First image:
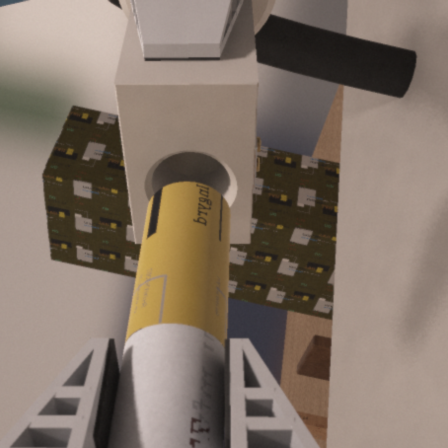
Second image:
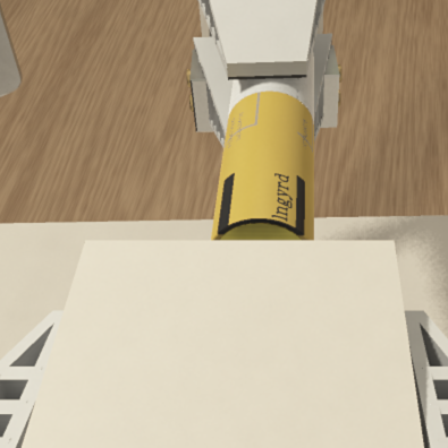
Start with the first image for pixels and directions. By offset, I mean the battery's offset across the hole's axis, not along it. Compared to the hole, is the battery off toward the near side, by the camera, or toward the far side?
Toward the near side, 2 mm.

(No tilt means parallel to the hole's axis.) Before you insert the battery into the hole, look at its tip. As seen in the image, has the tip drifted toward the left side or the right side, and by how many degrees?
The right side, 2 degrees

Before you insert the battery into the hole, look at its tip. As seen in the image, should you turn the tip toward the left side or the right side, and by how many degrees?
The left side, 2 degrees
